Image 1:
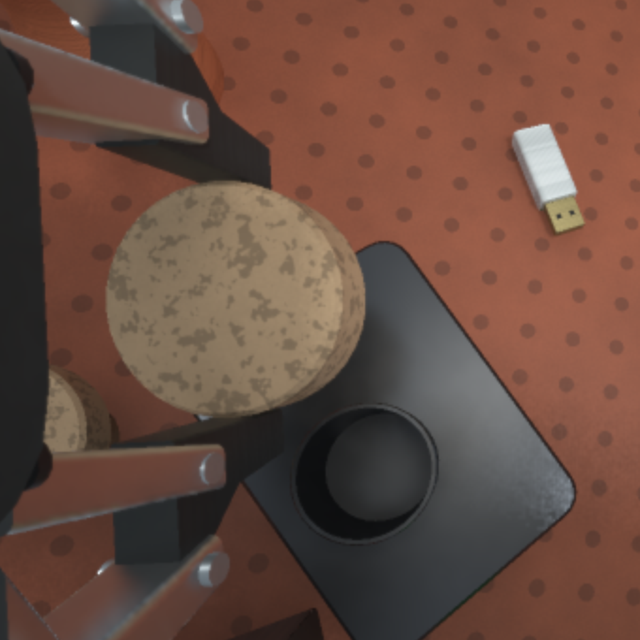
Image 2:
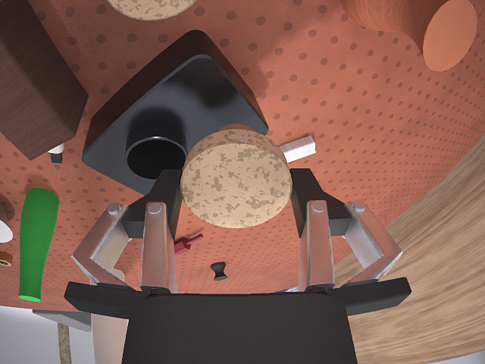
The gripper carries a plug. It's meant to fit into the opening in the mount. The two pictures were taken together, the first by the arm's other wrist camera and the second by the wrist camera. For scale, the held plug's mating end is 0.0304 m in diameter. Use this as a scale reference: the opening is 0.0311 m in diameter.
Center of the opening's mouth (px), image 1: x=365, y=472
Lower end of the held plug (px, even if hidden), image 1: x=312, y=304
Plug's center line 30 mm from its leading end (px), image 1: x=227, y=299
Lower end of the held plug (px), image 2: x=235, y=147
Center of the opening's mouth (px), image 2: x=156, y=161
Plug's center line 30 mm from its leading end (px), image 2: x=236, y=190
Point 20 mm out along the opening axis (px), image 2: x=157, y=192
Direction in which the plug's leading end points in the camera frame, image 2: [-0.03, -0.65, 0.76]
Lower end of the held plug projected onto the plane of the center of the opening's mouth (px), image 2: x=232, y=134
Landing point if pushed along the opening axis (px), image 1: x=321, y=312

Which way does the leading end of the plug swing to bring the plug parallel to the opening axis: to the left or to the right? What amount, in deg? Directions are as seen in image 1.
Left, 13.1 deg

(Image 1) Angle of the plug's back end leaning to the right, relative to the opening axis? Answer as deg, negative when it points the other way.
-13.1

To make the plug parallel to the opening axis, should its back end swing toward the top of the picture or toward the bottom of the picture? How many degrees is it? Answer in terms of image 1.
Up, 12.7 deg

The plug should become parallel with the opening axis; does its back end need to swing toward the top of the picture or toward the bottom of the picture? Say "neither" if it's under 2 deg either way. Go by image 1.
Up

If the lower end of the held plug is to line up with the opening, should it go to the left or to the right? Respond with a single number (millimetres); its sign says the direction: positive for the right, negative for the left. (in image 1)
14

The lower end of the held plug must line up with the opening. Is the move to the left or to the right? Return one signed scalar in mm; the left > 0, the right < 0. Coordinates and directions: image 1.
-14

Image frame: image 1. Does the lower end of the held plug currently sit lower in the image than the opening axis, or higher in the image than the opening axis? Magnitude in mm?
Higher, 39 mm

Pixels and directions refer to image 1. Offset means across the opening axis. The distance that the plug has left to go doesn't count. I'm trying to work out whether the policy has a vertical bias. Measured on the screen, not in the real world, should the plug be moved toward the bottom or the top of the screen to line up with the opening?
Bottom

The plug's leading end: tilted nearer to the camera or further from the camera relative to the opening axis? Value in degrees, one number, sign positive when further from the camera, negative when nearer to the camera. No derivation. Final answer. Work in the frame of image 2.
14.2
